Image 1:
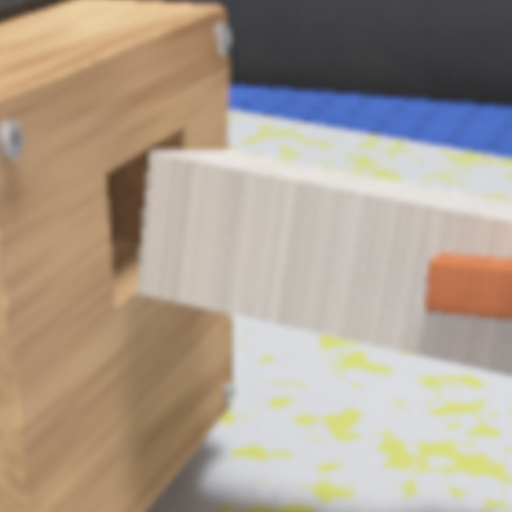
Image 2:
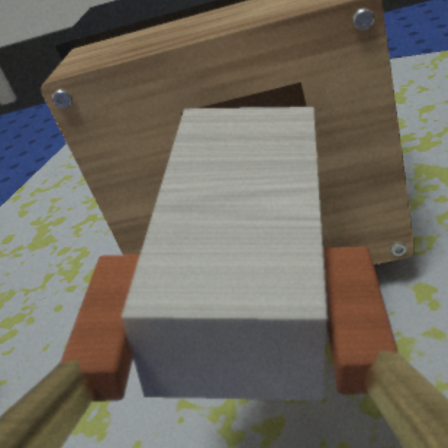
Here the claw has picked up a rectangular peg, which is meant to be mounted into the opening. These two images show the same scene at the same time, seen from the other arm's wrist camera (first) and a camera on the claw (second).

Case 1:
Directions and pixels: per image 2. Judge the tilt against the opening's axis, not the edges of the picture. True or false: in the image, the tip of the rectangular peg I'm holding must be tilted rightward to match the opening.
False
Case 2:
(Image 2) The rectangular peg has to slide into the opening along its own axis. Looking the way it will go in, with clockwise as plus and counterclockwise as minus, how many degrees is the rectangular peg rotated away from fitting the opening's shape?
+13°
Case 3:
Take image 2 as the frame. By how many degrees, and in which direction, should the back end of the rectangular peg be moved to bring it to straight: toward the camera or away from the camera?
5°, toward the camera
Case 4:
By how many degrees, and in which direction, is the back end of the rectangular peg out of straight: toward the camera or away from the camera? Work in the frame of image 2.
5°, away from the camera
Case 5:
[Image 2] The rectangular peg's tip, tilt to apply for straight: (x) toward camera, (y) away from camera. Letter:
y
